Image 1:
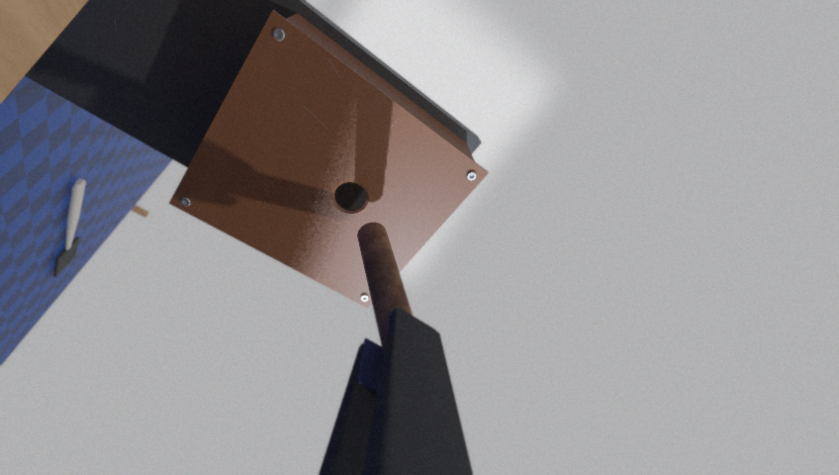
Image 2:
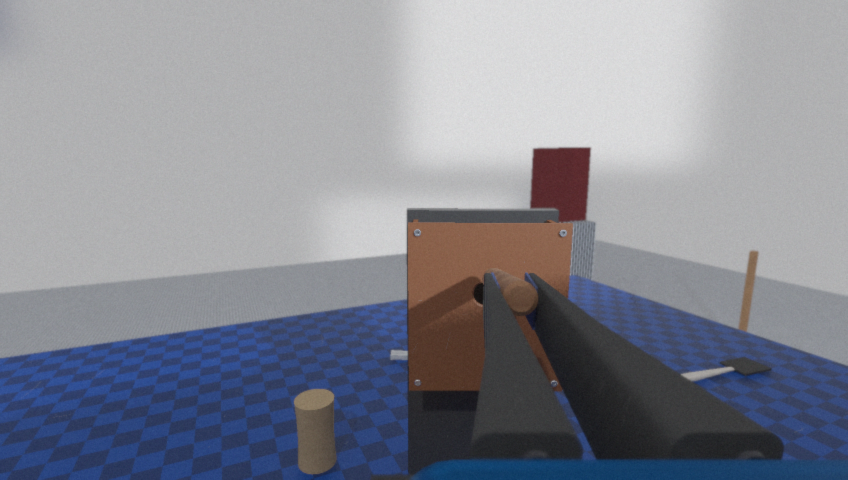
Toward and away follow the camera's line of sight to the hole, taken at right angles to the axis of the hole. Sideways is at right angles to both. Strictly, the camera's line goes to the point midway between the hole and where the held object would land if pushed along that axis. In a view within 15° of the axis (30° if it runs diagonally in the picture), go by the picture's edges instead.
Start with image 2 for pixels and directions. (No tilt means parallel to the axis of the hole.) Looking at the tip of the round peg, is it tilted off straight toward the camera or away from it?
Away
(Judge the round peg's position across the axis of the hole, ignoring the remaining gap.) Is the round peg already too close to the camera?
Yes
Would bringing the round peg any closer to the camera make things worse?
Yes
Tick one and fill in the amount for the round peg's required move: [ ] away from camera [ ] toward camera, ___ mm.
Away from camera, 11.1 mm
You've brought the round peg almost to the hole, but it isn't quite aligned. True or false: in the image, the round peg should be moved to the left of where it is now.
True
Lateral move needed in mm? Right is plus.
-7.5 mm
